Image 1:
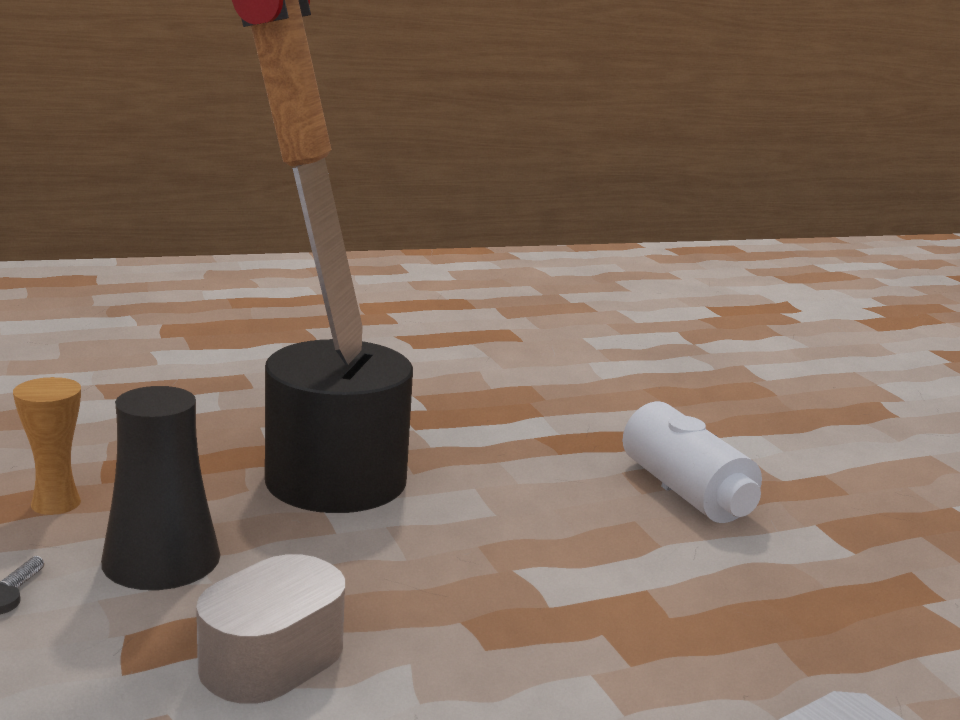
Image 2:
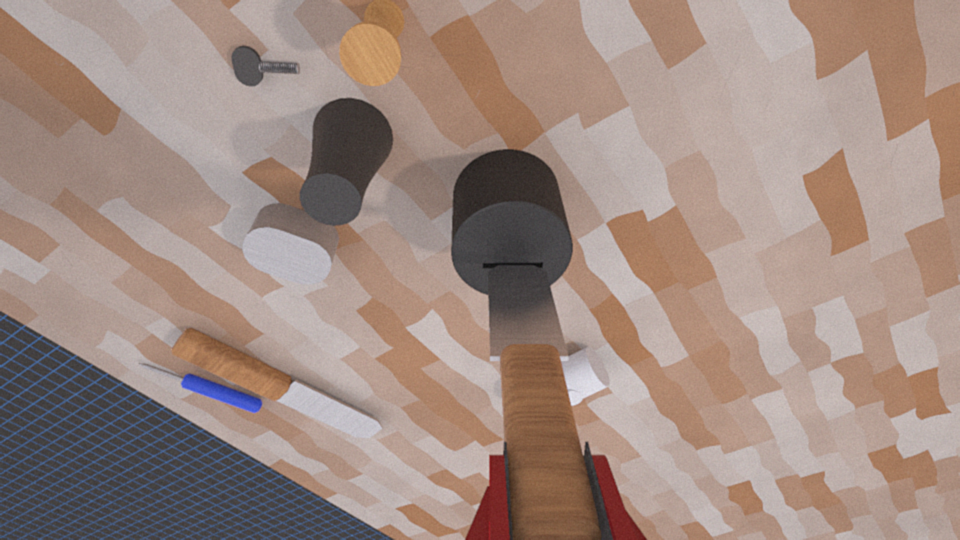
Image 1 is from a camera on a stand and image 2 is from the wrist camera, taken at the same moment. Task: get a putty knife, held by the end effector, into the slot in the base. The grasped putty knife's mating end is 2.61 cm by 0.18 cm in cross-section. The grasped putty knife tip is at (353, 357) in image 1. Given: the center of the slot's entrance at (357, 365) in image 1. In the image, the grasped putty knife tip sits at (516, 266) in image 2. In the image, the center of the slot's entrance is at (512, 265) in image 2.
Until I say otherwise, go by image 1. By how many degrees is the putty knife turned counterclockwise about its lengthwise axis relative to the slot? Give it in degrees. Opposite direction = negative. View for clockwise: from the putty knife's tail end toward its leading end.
0

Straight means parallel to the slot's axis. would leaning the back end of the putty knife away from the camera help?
no

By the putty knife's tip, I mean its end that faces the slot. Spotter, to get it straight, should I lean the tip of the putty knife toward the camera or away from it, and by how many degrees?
Away from the camera, 3°

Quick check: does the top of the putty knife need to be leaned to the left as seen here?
No.

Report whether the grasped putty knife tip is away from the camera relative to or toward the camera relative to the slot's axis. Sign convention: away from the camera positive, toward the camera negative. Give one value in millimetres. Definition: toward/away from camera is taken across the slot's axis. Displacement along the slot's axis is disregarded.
2

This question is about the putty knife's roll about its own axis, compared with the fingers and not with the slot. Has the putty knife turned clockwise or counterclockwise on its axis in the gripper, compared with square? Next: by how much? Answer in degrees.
0 degrees

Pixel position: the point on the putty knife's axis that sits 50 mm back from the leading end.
(324, 229)

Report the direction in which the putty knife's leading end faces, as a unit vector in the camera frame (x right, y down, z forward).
[0.17, 0.93, 0.32]

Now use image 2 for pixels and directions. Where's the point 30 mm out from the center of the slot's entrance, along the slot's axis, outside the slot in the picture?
(517, 310)

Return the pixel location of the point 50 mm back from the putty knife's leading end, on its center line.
(523, 321)

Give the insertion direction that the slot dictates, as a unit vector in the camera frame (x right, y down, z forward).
[-0.02, -0.63, 0.77]

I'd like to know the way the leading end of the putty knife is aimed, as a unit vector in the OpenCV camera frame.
[0.00, -0.42, 0.91]

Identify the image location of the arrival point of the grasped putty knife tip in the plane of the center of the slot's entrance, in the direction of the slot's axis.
(515, 262)

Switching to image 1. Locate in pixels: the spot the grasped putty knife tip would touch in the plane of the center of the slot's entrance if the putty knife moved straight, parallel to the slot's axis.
(353, 364)

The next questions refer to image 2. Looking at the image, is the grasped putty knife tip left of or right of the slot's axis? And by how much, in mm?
right, 1 mm
